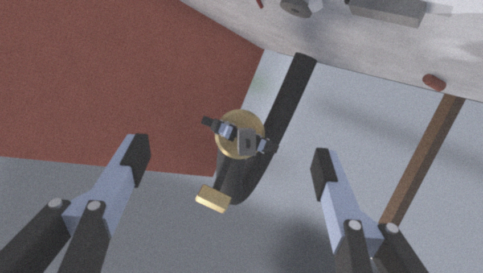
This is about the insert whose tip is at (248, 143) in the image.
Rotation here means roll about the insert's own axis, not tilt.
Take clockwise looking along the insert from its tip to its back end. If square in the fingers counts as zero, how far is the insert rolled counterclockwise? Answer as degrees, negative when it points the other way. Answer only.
+22.2
